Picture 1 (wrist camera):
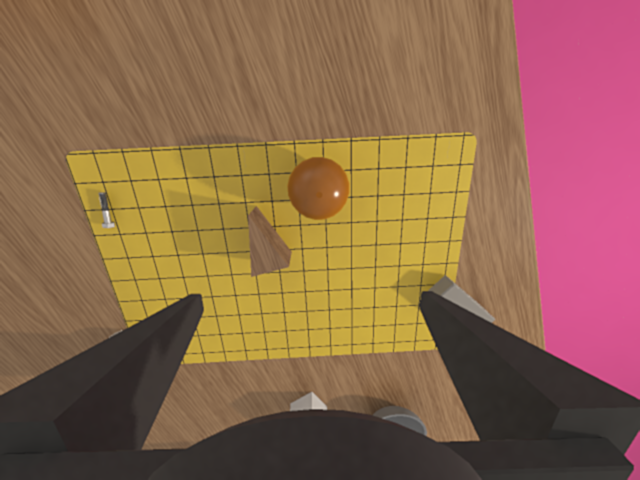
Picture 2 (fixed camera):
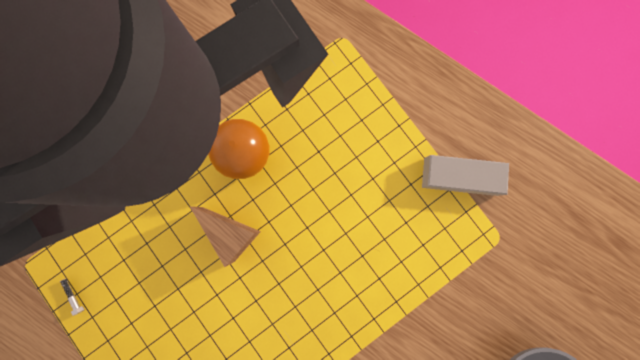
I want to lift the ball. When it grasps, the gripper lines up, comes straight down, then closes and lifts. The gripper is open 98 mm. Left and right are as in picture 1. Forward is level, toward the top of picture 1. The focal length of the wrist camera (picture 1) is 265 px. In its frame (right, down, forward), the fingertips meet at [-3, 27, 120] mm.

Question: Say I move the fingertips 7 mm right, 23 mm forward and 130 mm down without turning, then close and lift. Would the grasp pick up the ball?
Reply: Yes

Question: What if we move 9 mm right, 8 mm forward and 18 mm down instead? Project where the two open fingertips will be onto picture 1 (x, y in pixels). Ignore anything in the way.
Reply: [233, 268] and [427, 266]

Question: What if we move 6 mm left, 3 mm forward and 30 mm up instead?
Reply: [149, 345] and [438, 340]

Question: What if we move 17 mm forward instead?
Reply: [196, 267] and [425, 265]

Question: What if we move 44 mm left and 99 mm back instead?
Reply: [152, 450] and [323, 446]

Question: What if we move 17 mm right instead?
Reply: [242, 301] and [457, 298]

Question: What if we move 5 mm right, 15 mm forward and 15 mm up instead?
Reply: [195, 291] and [454, 288]

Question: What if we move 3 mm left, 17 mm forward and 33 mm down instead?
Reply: [215, 240] and [396, 239]
